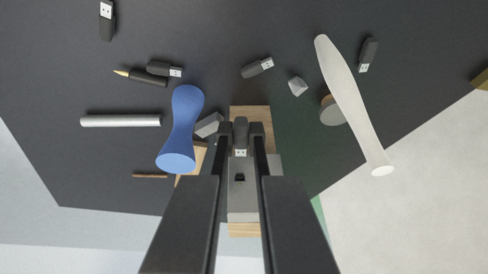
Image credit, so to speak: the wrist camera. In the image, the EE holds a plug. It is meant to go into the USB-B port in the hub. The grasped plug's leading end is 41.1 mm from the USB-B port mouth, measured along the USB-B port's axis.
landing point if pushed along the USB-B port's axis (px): (240, 178)
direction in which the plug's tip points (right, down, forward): [-0.01, 0.63, 0.78]
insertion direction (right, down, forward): [-0.01, 0.63, 0.78]
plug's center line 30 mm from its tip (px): (240, 126)
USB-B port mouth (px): (239, 177)
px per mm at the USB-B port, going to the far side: 1.0
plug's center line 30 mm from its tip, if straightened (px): (240, 126)
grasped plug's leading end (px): (240, 152)
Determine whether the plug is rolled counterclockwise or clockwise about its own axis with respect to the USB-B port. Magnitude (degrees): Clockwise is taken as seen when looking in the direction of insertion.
Can't tell exactly from this view: probably between 26.0° clockwise and 5.0° counterclockwise. A closer look or another angle would help.
